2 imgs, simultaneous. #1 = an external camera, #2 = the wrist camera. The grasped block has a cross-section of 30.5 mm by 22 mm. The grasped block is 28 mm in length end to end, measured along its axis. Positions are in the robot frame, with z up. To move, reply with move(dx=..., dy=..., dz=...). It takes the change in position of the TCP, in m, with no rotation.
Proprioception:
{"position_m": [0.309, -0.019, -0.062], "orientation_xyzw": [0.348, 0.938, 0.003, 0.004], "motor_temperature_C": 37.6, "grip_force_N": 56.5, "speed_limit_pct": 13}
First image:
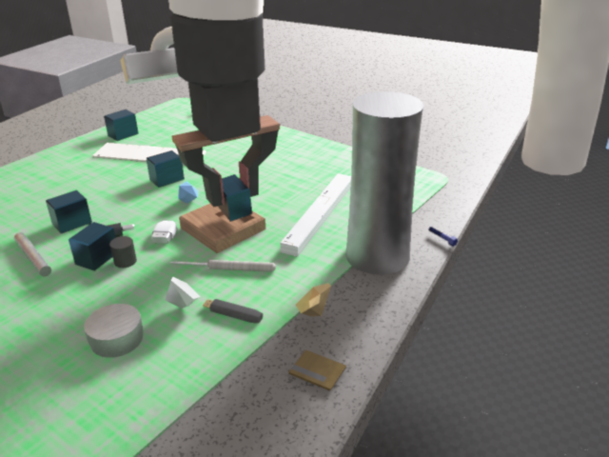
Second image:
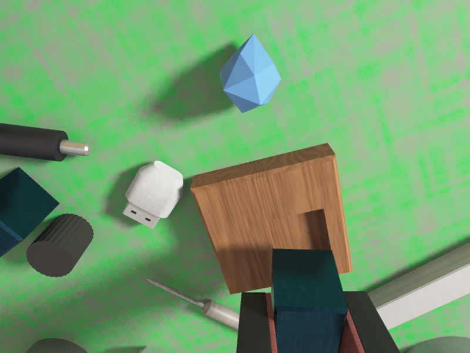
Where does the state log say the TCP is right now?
[0.309, -0.019, -0.062]
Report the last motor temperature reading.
37.6 C
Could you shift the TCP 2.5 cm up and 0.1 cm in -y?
move(dx=0.000, dy=-0.001, dz=0.025)
